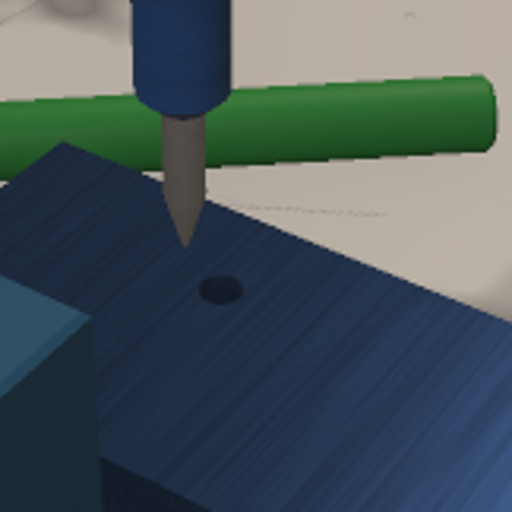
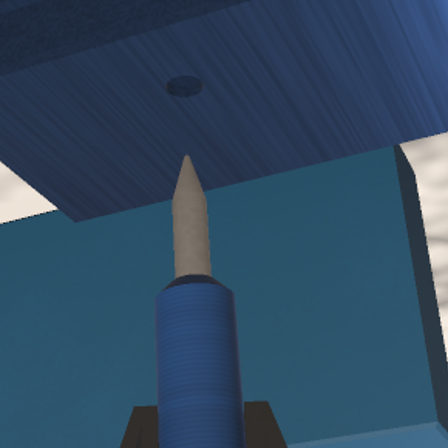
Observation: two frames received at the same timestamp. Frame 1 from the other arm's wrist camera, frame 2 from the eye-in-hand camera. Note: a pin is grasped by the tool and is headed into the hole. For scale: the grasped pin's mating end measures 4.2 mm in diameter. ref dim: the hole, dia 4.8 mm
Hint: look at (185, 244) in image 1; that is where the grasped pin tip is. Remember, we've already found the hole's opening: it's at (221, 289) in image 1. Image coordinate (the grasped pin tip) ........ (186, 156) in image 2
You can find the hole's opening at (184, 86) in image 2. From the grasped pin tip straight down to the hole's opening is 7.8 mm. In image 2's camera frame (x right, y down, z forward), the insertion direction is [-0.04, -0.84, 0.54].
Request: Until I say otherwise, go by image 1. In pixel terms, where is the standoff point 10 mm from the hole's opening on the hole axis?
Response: (221, 212)
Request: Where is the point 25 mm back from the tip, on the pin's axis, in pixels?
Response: (182, 33)
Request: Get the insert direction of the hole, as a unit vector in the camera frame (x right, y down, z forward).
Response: [-0.02, 0.82, 0.57]
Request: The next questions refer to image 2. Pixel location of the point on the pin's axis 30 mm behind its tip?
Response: (199, 392)
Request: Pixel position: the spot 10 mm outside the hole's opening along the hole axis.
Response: (186, 154)
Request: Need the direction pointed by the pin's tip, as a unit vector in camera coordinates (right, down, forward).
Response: [-0.06, -0.85, 0.53]
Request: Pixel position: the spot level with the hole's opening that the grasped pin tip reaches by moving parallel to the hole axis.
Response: (185, 105)
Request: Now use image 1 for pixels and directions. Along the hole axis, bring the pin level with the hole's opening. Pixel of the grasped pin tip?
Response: (186, 304)
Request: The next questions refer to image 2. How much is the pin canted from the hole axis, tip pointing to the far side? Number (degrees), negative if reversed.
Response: -1
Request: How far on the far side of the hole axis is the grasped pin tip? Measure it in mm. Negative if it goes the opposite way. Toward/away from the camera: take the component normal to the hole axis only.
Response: 4.2
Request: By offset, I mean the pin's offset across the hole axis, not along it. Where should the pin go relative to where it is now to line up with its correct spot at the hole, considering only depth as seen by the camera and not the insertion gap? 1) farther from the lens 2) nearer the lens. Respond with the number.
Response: 2
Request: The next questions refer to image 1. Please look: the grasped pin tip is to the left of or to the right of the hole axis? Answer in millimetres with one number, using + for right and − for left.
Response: -3.6
